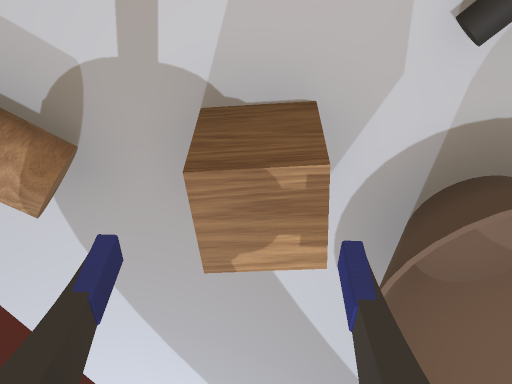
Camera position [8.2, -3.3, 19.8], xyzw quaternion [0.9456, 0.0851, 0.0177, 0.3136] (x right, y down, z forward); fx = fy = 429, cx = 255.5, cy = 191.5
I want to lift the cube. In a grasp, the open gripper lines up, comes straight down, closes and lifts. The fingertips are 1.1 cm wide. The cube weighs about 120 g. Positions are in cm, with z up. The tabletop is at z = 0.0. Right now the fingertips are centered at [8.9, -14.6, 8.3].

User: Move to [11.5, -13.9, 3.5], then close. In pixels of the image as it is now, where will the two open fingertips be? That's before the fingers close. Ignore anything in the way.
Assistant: [205, 171] and [383, 175]

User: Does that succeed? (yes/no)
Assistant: no

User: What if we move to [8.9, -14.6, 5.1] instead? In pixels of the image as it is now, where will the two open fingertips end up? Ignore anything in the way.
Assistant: [141, 195] and [329, 200]

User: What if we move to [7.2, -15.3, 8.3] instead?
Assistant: [74, 255] and [289, 260]

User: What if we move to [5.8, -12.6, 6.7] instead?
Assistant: [47, 167] and [267, 173]

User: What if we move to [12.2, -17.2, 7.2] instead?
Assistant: [204, 284] and [391, 289]

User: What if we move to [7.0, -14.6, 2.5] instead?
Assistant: [114, 157] and [284, 161]

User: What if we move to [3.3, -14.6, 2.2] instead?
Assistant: [36, 142] and [207, 146]

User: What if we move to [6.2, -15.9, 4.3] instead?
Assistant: [84, 198] and [260, 202]

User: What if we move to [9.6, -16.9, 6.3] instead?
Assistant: [149, 254] and [332, 259]
